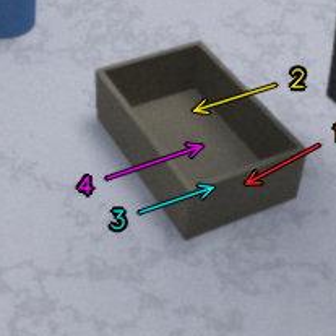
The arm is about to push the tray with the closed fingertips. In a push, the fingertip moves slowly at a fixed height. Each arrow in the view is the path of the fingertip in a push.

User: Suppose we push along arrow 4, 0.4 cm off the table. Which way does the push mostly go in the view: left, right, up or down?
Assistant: right

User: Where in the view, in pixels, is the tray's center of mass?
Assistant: [192, 138]

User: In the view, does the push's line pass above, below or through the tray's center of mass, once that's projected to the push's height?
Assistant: Through it

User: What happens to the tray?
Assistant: It slides along with almost no turn.
